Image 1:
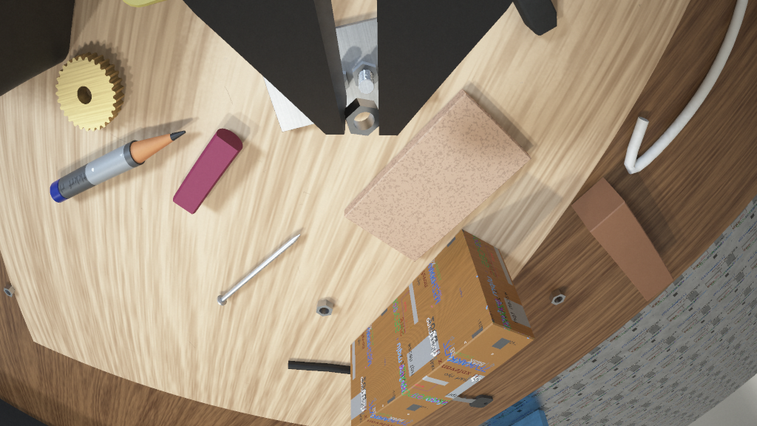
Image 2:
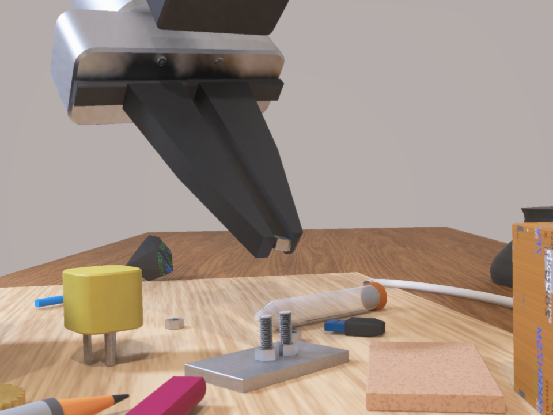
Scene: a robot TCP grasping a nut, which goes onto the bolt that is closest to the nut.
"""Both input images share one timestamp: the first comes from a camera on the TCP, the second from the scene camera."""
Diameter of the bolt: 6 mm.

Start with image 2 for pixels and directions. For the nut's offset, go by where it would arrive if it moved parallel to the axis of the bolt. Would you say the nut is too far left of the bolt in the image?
Yes

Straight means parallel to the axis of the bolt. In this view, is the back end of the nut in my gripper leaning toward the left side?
No

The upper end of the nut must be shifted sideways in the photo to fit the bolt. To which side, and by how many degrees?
Left, 16°
